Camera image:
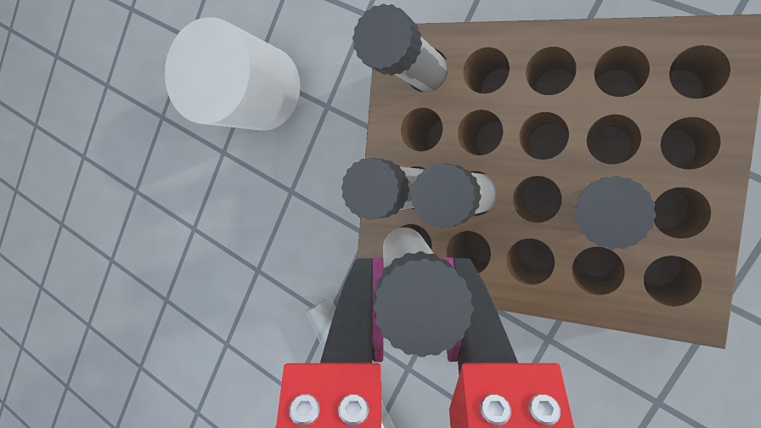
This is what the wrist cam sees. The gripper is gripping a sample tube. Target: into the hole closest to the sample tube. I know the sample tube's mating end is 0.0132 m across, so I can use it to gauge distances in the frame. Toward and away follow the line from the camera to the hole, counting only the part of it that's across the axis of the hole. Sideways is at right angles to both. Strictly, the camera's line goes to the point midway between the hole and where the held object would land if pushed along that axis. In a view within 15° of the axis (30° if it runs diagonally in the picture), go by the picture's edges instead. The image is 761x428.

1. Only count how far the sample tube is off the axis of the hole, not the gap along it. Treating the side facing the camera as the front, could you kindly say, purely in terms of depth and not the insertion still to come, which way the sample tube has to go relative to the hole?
Toward the back

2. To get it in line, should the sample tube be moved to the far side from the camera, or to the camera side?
To the far side from the camera, 3.0 mm.

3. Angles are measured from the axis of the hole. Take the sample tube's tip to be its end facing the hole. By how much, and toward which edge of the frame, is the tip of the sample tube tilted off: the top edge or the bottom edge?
8° toward the top edge

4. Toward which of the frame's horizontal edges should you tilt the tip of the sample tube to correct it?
Toward the bottom edge

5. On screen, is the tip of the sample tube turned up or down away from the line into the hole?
up

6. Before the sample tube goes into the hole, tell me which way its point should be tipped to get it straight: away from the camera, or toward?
Toward
